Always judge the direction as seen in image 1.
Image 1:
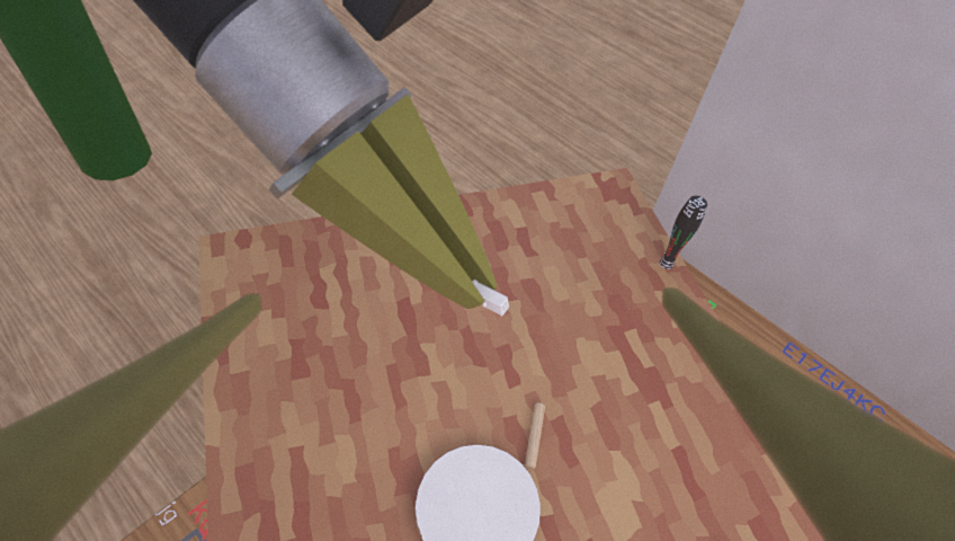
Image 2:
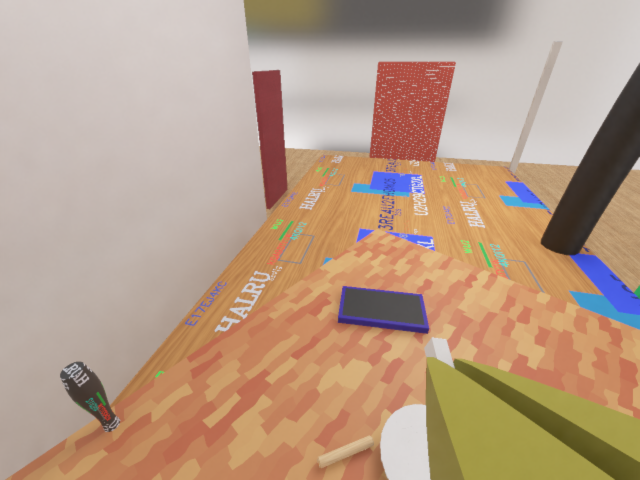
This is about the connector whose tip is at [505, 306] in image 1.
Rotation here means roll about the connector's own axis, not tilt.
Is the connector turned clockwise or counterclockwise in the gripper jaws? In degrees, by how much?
counterclockwise, 8 degrees
